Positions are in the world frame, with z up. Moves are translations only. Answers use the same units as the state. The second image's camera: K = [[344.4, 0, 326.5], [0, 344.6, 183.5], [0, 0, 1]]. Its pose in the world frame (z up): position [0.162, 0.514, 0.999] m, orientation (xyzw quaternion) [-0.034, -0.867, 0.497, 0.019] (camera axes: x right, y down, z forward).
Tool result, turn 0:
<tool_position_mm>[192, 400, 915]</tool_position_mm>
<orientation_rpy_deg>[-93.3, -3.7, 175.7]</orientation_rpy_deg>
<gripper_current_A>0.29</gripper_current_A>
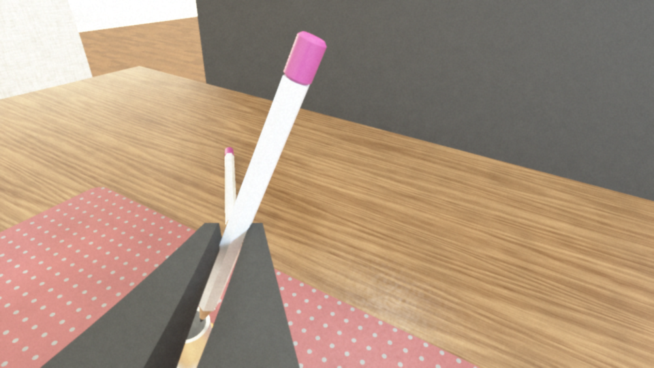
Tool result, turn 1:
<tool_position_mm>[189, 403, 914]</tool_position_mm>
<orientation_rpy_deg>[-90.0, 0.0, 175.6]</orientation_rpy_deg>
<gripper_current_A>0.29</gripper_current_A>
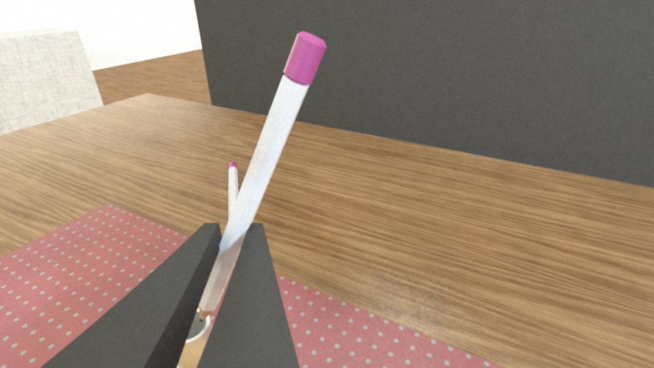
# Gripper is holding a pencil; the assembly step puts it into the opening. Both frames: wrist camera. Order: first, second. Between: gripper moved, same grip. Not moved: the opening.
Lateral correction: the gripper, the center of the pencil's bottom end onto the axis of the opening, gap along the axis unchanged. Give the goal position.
[195, 403, 914]

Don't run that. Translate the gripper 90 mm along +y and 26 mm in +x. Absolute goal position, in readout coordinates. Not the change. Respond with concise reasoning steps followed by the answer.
Now at [189, 403, 914]
Move by [26, 90, 0]
x: 189 + 26 = 215
y: 403 + 90 = 493
z: 914 + 0 = 914
Final answer: [215, 493, 914]
